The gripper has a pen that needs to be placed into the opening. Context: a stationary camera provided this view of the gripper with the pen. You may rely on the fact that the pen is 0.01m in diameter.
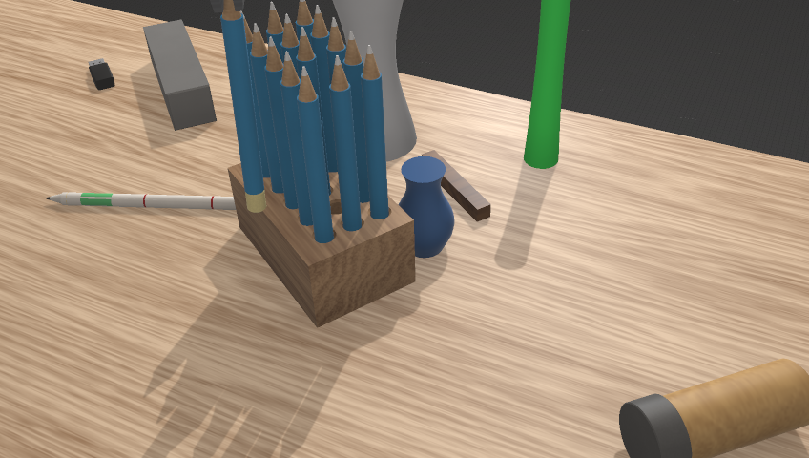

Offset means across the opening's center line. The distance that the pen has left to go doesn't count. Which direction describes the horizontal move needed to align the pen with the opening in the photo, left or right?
Right

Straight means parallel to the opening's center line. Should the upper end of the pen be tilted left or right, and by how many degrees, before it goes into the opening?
Left, 2 degrees

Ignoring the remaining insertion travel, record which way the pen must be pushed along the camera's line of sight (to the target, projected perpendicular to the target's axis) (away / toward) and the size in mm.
Away, 9.8 mm

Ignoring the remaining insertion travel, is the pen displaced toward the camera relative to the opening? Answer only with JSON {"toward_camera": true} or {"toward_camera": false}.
{"toward_camera": true}
